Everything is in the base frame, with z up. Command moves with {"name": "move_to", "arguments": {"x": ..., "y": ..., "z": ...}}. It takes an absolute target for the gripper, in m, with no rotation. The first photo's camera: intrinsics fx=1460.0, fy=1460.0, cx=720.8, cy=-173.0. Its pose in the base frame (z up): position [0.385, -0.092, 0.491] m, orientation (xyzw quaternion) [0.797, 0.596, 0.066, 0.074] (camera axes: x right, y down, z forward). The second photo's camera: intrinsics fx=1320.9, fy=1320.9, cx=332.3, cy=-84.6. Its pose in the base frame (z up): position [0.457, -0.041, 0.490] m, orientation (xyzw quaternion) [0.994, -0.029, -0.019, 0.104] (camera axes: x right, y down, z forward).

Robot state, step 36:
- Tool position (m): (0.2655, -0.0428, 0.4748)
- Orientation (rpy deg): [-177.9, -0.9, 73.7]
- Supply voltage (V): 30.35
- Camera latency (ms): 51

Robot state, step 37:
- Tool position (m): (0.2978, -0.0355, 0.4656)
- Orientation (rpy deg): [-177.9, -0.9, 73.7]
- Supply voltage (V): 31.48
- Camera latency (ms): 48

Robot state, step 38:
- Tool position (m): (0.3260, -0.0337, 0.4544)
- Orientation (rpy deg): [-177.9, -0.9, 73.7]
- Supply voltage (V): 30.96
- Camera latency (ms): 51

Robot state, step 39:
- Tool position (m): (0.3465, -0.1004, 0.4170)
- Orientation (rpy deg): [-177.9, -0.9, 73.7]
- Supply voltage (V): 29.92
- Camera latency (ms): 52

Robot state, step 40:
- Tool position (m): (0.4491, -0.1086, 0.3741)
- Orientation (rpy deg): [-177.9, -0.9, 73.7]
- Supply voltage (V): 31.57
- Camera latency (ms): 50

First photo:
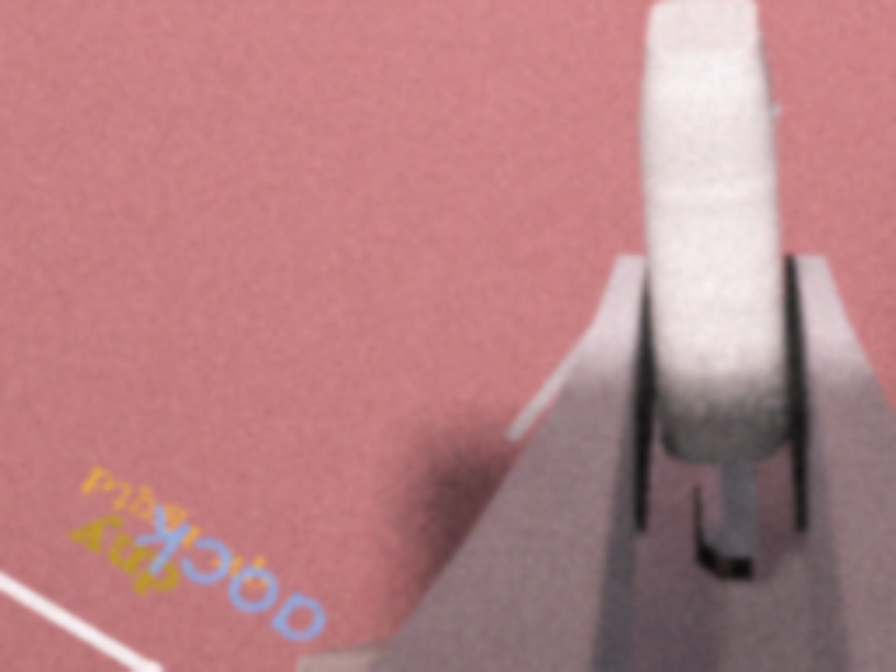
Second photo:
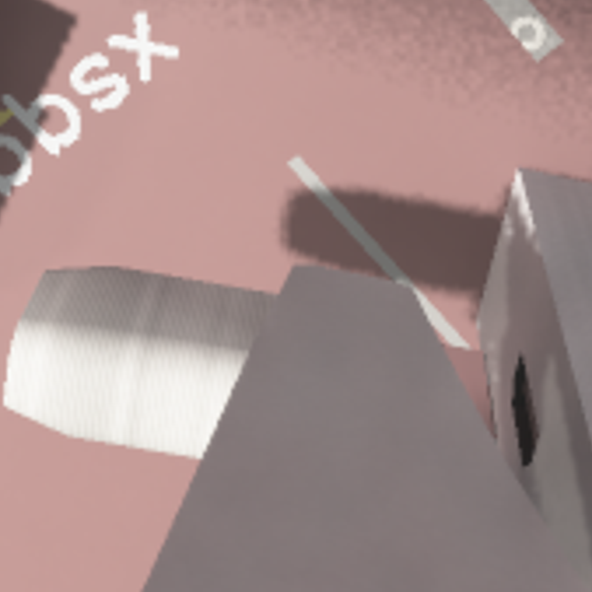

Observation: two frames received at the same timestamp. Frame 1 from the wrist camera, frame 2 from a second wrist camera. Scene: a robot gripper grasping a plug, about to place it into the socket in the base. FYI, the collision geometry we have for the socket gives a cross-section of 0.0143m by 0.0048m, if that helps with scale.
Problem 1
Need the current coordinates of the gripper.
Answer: (0.4491, -0.1086, 0.3741)

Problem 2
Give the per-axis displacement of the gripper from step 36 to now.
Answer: (0.1836, -0.0658, -0.1007)
